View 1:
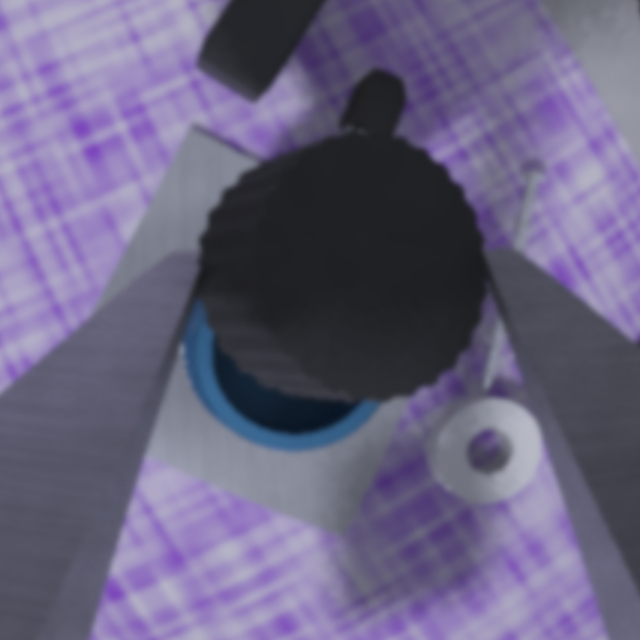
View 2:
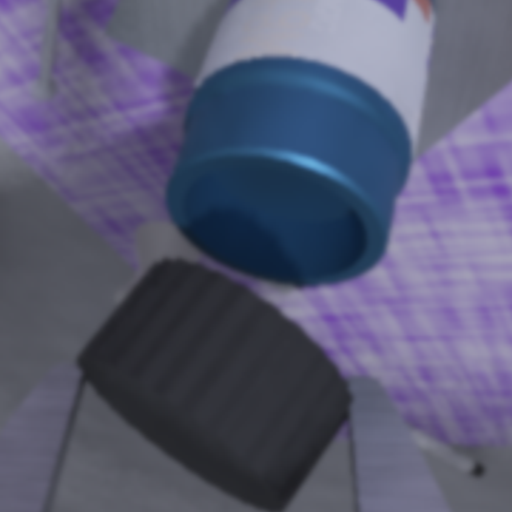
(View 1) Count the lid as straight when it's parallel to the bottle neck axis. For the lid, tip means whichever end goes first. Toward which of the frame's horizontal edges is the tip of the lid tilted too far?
Toward the bottom edge
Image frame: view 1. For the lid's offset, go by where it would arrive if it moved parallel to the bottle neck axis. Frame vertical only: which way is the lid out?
Toward the top
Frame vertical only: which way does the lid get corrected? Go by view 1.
Toward the bottom
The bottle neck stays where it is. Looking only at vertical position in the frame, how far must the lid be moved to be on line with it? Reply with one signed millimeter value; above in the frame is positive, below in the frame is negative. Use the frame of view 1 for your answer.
-17.1 mm
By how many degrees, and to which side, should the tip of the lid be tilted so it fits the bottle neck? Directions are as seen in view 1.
21° to the right
